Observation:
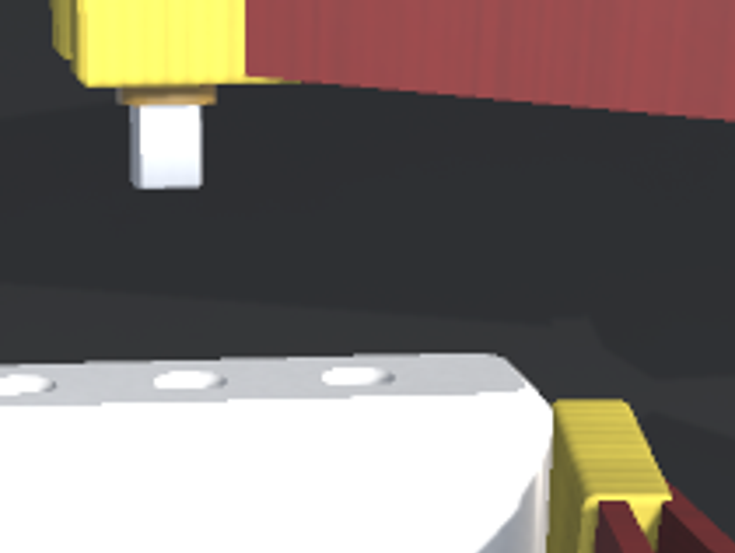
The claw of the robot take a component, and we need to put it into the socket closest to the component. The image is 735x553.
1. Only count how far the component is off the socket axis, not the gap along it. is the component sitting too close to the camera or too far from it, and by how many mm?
too far from the camera, 3.2 mm
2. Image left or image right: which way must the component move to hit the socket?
Image right
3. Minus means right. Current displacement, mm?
1.4 mm
